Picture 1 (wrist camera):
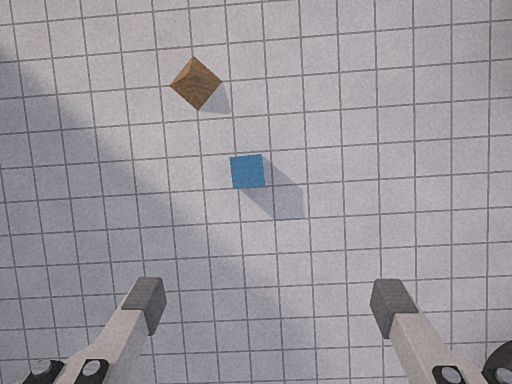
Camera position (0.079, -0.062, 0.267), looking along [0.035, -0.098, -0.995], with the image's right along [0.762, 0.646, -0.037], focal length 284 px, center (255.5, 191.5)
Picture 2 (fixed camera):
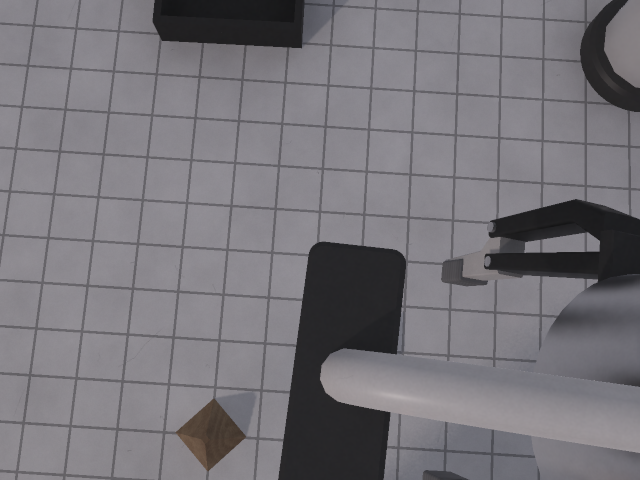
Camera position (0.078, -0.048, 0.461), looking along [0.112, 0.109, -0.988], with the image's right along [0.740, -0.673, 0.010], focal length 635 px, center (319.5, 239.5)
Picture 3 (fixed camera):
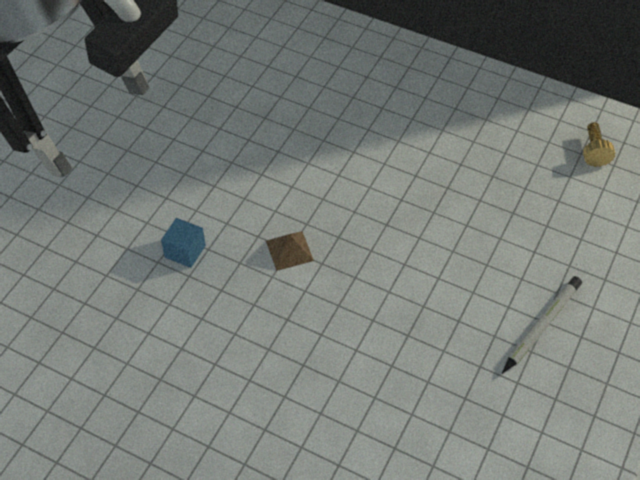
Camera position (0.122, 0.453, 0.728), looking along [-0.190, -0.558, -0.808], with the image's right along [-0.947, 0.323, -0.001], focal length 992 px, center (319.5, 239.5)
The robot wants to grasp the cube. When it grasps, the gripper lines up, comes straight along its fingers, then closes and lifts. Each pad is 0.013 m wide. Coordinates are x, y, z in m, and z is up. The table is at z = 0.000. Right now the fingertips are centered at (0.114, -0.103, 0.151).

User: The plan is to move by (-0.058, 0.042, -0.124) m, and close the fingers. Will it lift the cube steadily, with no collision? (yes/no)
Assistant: no
